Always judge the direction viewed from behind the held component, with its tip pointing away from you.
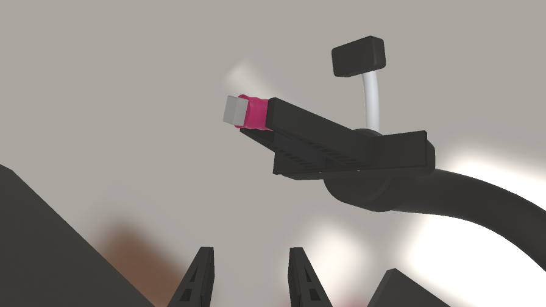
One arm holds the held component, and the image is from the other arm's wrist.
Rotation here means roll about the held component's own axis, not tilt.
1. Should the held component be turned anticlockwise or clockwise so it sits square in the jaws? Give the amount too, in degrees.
Clockwise, 22°

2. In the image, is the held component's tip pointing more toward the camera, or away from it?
Toward
